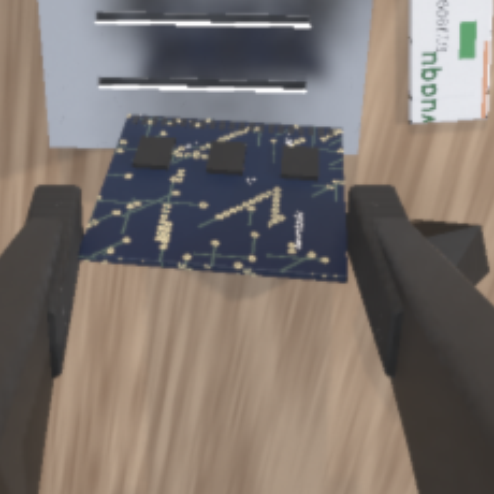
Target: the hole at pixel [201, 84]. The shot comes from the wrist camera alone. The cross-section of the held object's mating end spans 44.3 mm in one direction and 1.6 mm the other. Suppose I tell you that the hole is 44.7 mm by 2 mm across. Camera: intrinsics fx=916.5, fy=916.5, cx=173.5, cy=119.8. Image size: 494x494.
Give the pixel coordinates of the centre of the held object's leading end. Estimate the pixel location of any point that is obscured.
(233, 123)
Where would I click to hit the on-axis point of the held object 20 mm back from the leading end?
(225, 177)
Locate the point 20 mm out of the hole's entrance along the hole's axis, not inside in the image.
(197, 128)
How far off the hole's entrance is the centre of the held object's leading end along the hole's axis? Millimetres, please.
11.3 mm
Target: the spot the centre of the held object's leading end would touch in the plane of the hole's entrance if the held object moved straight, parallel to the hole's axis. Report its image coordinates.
(234, 99)
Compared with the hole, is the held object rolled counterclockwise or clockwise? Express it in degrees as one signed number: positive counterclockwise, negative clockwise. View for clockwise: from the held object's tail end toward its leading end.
0
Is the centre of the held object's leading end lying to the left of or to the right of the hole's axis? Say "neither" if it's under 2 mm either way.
right
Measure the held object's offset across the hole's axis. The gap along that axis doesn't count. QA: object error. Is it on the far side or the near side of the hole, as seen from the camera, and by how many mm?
Far side, 3.3 mm
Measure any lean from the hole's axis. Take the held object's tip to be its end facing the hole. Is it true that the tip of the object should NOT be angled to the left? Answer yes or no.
no
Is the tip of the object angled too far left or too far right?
Too far right
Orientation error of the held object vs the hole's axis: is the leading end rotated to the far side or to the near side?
near side
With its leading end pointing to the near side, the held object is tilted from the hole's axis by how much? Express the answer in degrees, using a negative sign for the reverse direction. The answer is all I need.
3
